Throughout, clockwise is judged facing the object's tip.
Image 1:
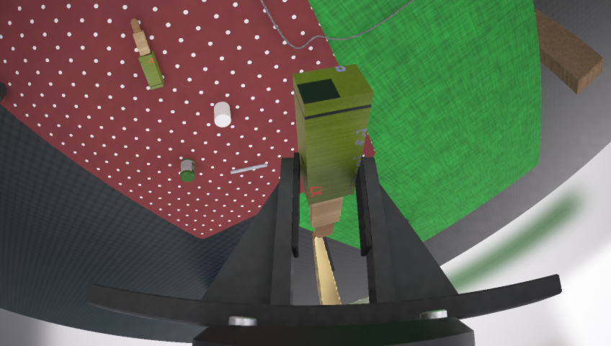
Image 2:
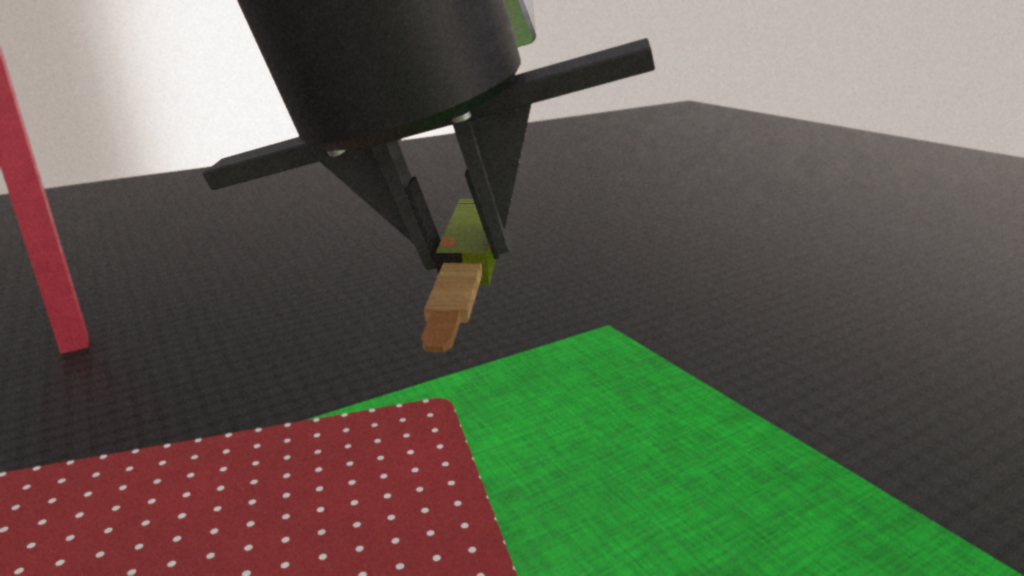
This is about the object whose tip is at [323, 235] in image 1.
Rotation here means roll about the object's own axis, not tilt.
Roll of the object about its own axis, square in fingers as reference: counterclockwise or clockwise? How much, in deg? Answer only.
15° clockwise
